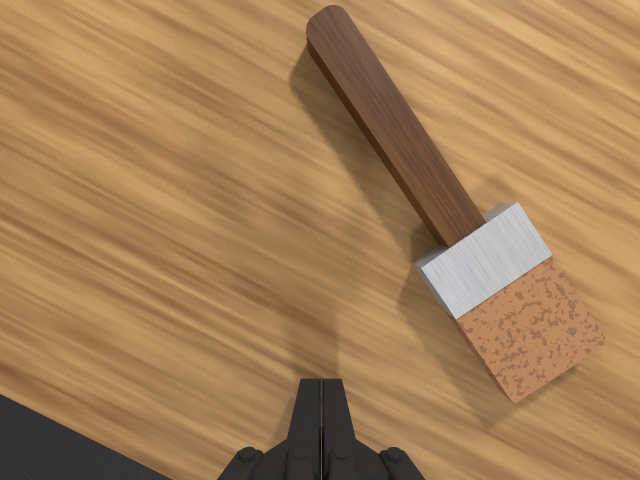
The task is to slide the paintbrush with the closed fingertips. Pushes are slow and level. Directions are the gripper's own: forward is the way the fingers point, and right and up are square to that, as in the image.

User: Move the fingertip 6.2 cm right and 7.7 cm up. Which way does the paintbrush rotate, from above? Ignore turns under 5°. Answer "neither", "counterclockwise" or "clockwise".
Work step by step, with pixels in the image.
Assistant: The push goes from (321, 405) to (468, 228).
In the image, it goes mostly up.
The center of mass is at (462, 235).
The push's line passes through the center of mass.
Pushing up, through the center of mass, slides it with almost no turn.
Answer: neither

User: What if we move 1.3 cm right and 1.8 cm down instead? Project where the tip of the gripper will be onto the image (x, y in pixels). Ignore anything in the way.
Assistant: (350, 445)

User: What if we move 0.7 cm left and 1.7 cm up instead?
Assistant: (305, 367)
